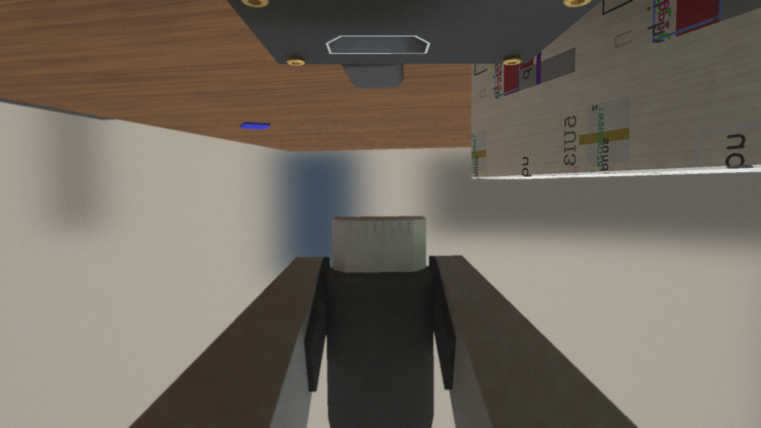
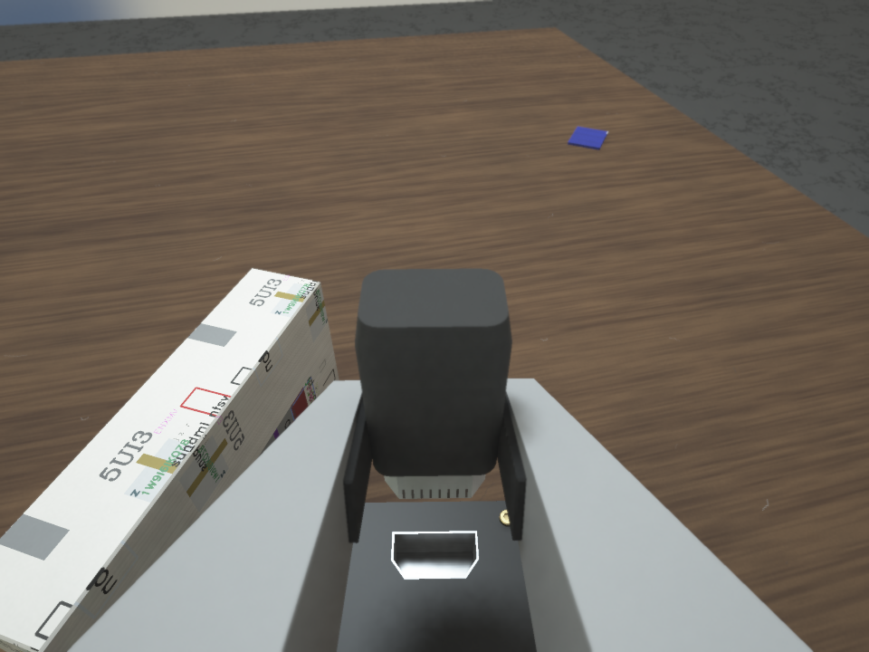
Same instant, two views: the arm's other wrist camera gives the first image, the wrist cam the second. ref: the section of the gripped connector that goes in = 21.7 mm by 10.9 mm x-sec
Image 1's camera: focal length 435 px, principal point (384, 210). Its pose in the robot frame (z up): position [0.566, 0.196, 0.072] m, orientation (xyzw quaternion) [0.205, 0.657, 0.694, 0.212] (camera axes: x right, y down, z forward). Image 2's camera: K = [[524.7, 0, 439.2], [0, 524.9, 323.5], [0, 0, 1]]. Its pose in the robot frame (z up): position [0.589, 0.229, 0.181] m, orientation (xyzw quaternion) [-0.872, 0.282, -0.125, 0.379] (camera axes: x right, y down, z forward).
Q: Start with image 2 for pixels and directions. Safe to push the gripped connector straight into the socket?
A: Yes. It's lined up and straight, so push it straight in.

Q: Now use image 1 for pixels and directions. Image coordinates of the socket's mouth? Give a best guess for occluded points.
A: (378, 45)

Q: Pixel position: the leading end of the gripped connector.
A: (378, 217)

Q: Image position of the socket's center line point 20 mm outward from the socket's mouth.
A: (378, 133)

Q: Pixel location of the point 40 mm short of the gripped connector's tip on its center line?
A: (380, 386)

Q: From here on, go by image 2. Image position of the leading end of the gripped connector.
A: (434, 476)

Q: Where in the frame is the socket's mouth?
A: (435, 554)

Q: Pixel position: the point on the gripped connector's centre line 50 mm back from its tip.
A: (433, 300)

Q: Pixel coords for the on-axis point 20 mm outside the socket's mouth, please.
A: (434, 518)

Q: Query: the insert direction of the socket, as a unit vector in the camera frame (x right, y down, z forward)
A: [0.00, 0.73, 0.68]

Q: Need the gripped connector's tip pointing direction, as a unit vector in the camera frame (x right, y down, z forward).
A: [0.00, 0.73, 0.68]

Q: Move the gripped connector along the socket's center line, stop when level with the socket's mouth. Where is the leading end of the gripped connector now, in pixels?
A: (435, 554)

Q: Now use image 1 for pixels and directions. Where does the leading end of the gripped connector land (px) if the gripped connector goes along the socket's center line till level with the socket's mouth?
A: (377, 45)
